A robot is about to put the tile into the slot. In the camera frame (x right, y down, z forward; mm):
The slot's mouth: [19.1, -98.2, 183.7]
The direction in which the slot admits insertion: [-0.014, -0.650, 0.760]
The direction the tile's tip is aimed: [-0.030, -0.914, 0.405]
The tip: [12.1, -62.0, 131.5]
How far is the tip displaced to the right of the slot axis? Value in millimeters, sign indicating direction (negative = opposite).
-7.9
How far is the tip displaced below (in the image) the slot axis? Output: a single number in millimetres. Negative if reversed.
-6.4
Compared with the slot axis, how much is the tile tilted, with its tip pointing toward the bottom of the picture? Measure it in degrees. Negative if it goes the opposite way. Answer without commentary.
-26
